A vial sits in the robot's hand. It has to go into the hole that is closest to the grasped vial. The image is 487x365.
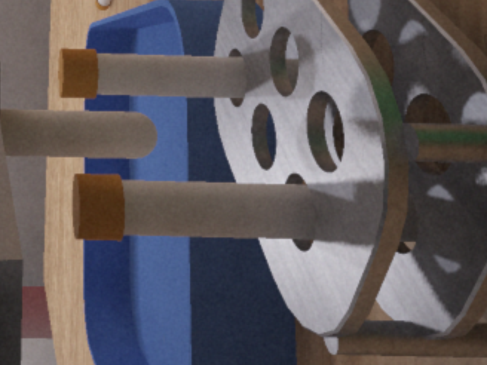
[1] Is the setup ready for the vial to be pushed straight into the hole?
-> Yes. It's lined up and straight, so slide it straight in.
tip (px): [156, 135]
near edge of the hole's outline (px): [276, 136]
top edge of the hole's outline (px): [260, 103]
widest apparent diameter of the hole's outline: 67 px
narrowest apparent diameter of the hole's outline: 25 px
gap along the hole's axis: 20.7 mm
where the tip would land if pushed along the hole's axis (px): [262, 138]
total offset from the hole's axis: 0.7 mm
